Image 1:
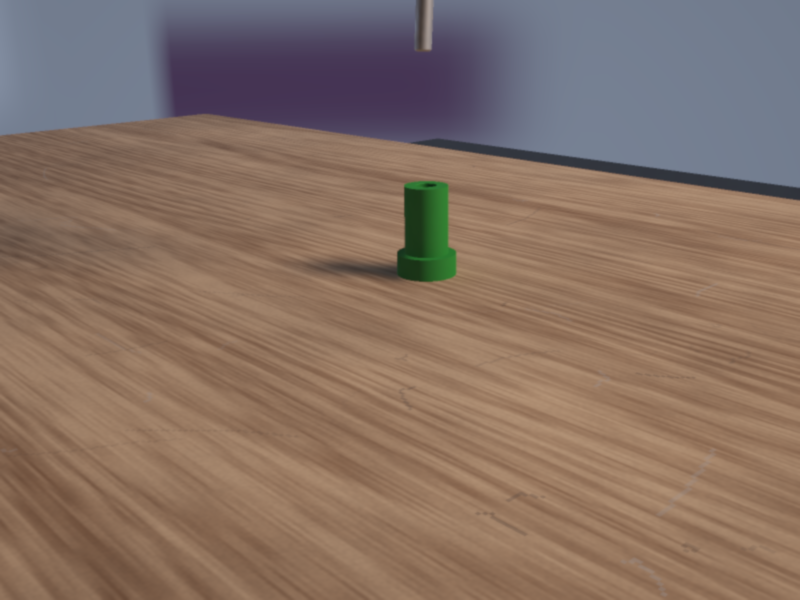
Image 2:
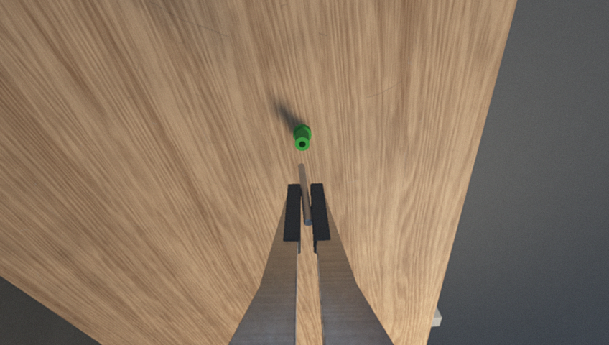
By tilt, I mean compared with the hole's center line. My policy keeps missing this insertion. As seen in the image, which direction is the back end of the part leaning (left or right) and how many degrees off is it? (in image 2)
Right, 4 degrees
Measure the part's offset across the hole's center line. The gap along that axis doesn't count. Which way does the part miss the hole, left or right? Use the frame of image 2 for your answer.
left
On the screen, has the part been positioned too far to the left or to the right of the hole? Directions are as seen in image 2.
It has been positioned too far to the left.
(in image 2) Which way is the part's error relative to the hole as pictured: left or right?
Left
